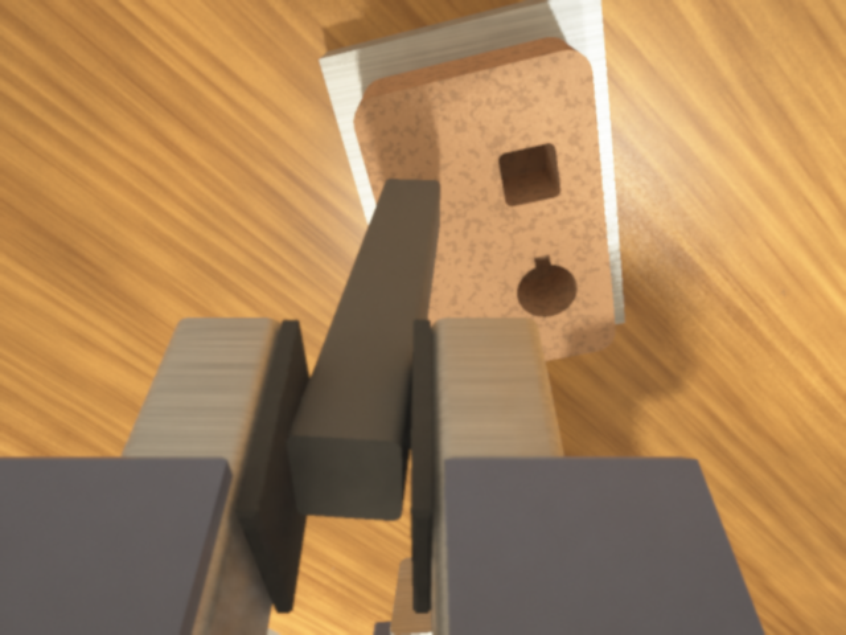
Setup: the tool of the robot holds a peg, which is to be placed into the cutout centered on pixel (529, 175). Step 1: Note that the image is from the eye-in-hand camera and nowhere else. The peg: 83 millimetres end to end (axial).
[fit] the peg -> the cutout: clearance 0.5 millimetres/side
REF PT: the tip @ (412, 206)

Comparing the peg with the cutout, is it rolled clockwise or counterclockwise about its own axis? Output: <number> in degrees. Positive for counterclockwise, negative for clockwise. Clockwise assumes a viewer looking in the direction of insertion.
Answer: -14
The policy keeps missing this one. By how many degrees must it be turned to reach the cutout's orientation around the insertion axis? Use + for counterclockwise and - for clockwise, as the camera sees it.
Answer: 14°
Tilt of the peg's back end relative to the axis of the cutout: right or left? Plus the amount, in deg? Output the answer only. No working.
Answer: Left, 4°
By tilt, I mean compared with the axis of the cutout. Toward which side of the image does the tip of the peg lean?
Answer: Right
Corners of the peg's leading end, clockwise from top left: (384, 178), (440, 180), (439, 233), (385, 231)
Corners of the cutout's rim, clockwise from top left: (496, 154), (555, 141), (561, 196), (506, 208)
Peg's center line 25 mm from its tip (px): (400, 254)
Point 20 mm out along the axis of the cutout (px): (542, 206)
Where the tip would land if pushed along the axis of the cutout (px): (413, 189)
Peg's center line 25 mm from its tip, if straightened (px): (408, 253)
